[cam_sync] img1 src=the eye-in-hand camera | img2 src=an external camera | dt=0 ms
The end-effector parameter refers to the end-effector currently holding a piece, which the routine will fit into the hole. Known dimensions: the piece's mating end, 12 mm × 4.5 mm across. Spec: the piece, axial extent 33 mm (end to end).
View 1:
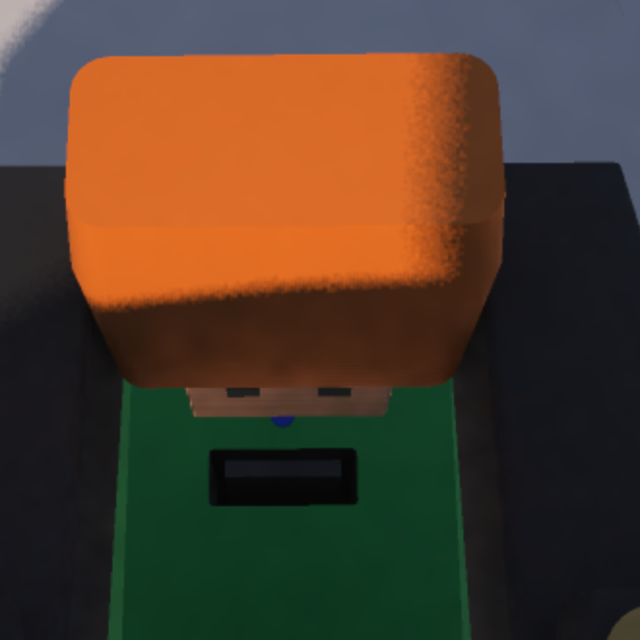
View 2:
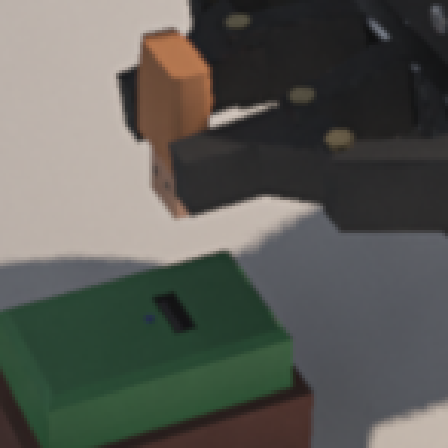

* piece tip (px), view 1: x=289, y=382
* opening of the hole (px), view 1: x=283, y=477
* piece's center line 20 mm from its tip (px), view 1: x=286, y=264
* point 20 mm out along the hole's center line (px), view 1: x=279, y=414
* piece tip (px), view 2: x=172, y=200
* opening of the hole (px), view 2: x=174, y=312
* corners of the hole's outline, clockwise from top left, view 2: x=151, y=296, x=173, y=290, x=198, y=327, x=175, y=334
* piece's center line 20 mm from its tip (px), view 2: x=173, y=111
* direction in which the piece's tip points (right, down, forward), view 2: [-0.05, 0.90, 0.43]
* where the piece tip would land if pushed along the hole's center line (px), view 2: x=171, y=310
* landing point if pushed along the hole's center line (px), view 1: x=291, y=472
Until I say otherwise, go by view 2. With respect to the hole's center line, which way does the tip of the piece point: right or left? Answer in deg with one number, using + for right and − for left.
0
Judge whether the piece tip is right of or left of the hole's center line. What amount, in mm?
1 mm left
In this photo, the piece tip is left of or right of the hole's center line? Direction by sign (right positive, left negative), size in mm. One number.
-1
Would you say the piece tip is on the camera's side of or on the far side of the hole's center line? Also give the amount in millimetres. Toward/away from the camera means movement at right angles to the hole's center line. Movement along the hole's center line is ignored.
0 mm
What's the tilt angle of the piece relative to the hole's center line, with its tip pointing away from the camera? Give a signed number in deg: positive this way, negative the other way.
0
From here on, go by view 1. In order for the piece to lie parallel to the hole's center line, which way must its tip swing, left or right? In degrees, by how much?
0 degrees
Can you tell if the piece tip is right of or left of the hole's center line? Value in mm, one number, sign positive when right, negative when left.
1
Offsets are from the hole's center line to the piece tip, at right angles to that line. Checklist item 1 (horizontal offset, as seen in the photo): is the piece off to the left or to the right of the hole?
Right
